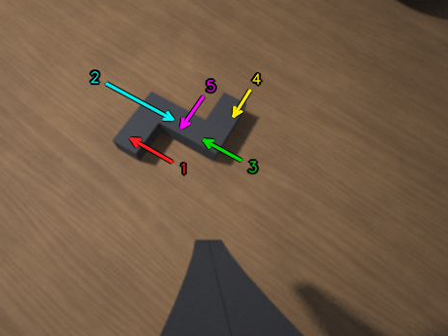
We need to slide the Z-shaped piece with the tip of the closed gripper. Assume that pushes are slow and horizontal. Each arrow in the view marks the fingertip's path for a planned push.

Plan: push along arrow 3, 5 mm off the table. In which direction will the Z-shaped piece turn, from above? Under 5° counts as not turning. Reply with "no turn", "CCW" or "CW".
no turn
